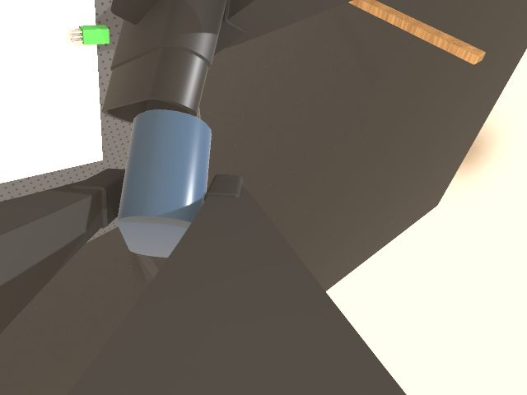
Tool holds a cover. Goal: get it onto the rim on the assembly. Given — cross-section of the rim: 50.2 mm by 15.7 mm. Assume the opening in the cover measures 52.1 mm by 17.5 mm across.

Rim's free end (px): (145, 113)
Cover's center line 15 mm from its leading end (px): (166, 198)
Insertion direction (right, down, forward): [0.21, -0.97, 0.10]
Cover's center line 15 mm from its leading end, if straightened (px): (161, 199)
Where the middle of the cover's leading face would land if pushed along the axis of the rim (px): (180, 119)
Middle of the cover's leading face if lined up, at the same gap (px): (136, 147)

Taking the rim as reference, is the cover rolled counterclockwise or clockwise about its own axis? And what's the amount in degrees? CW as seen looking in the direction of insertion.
31° counterclockwise

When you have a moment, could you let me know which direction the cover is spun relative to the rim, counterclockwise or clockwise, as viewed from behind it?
Counterclockwise

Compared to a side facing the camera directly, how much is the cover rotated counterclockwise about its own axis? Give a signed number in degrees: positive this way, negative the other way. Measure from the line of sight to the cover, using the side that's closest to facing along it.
2

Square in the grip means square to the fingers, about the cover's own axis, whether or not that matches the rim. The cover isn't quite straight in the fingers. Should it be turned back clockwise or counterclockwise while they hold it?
It should be turned back counterclockwise, 11 degrees.

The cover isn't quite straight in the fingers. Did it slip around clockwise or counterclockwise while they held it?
It slipped around clockwise, 11 degrees.

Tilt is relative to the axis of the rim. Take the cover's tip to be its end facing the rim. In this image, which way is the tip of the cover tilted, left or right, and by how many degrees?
Left, 5 degrees

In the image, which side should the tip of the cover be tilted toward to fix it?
Right

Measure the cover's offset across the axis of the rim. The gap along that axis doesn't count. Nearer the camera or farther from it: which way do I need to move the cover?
Farther from it.

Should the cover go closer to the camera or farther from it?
Farther

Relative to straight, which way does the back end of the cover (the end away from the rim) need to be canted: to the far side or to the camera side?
Far side

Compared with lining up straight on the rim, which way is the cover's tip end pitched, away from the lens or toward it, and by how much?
Away from the lens, 16°
